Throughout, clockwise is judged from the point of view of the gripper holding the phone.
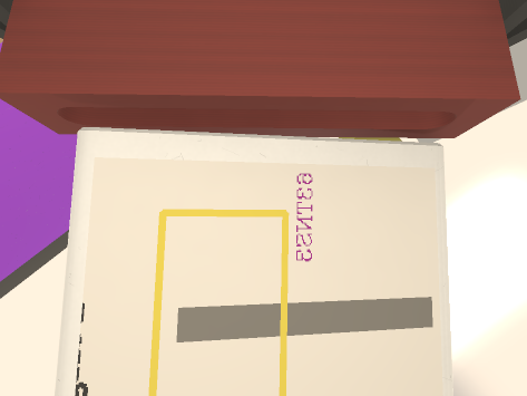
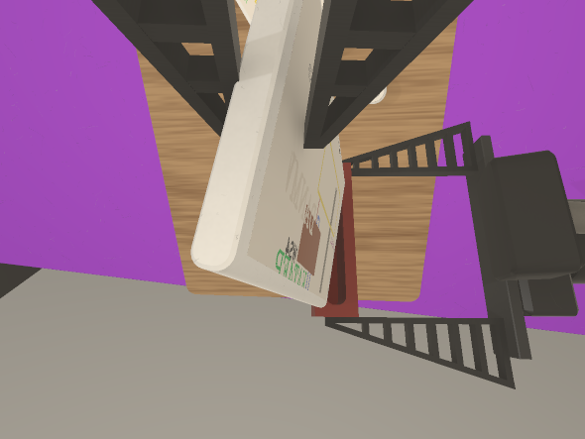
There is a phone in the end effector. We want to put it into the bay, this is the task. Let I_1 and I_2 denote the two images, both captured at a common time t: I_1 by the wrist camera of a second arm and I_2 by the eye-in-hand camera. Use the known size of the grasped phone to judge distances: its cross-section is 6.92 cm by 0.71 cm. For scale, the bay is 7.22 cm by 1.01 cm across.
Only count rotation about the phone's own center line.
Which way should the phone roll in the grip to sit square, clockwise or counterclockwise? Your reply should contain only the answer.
counterclockwise

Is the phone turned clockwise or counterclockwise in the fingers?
clockwise
